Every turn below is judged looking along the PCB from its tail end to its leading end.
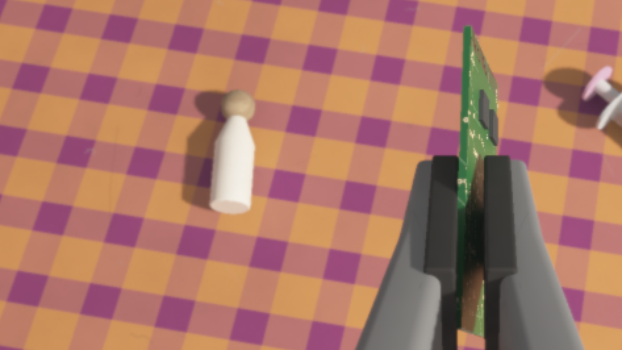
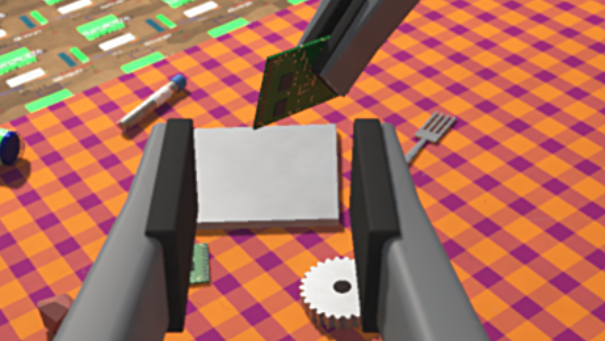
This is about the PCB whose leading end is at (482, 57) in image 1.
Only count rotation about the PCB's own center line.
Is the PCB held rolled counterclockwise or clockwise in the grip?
Counterclockwise

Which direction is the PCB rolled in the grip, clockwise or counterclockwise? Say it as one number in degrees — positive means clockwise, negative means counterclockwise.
-10
